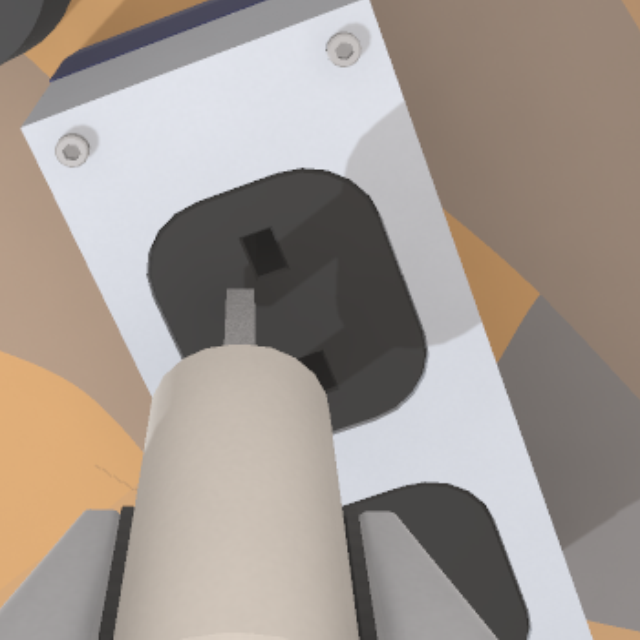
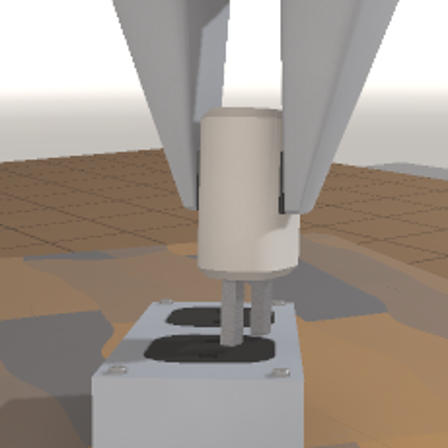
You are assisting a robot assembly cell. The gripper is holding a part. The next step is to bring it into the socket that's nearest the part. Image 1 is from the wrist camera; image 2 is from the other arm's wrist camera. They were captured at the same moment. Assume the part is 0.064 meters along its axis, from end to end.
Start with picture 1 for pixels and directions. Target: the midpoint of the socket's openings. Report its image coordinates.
[290, 315]

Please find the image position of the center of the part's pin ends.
[242, 370]

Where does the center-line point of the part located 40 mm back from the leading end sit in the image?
[239, 591]

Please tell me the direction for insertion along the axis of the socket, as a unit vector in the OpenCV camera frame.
[-0.02, -0.29, 0.96]

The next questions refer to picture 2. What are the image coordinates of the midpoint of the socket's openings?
[210, 347]

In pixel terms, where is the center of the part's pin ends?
[246, 339]

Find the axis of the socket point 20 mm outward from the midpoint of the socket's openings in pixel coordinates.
[211, 276]

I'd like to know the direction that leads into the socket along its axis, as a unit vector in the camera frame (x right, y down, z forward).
[0.00, 0.99, 0.11]

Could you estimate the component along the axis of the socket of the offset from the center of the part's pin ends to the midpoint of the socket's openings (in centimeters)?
0.15 cm

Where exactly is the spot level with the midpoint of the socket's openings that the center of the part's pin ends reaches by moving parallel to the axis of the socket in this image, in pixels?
[246, 344]

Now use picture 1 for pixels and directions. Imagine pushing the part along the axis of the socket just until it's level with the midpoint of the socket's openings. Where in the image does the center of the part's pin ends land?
[242, 364]

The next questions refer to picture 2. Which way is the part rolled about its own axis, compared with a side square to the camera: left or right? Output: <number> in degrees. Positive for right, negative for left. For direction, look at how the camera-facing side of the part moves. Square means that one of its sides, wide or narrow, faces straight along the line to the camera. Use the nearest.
-21

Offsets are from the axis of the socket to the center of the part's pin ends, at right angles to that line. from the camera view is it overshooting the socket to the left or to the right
to the right

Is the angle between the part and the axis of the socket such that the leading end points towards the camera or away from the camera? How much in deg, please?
Towards, 1°

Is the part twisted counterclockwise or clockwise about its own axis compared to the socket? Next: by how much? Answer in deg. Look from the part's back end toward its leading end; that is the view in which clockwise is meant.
Clockwise, 20°

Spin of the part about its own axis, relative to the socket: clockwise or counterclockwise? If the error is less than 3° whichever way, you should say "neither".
Clockwise

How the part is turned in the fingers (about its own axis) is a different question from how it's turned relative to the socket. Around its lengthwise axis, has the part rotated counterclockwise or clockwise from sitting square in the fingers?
Counterclockwise

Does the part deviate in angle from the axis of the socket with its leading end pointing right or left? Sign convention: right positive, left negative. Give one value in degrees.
-1

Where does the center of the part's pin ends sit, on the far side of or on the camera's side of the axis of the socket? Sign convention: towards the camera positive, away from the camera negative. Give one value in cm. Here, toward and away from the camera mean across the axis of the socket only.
-0.48

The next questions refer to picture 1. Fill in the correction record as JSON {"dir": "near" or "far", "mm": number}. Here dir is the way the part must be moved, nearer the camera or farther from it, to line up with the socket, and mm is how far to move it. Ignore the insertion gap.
{"dir": "near", "mm": 7.8}

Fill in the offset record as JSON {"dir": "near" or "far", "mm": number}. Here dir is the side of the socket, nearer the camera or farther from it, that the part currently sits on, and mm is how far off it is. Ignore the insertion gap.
{"dir": "far", "mm": 7.8}

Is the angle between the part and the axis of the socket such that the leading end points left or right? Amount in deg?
Right, 1°

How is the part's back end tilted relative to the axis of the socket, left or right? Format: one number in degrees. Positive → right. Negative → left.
-1
